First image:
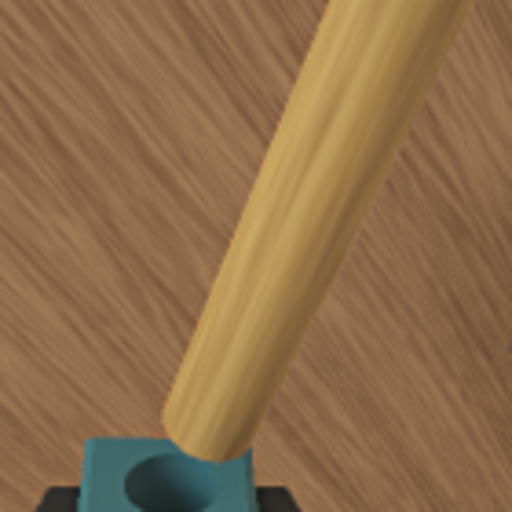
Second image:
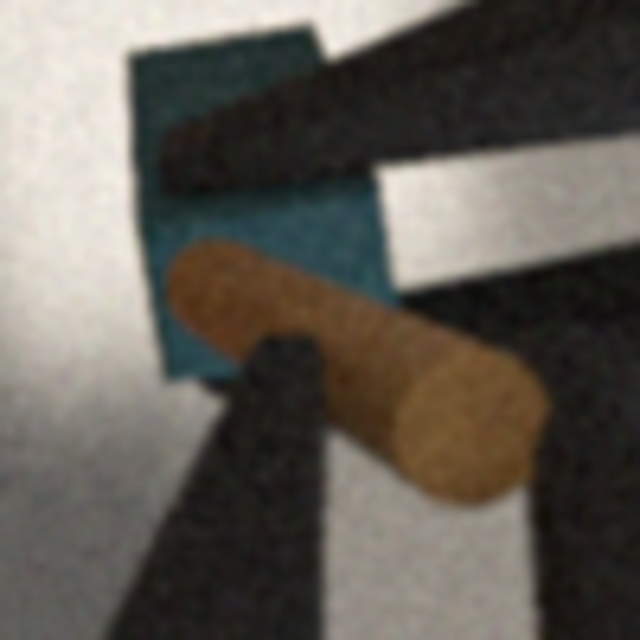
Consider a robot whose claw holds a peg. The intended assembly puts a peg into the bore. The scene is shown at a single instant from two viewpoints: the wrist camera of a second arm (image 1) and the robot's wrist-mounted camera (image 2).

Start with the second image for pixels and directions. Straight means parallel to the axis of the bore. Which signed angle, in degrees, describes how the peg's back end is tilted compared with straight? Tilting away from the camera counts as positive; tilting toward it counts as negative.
-15.3°
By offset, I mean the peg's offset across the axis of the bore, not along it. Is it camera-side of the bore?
Yes.
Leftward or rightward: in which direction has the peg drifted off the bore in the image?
Leftward
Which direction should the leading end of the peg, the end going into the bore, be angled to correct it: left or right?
right
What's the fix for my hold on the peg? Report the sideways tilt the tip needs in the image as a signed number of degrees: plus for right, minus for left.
10.9°
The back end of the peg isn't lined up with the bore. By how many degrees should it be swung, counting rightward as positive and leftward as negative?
-10.9°
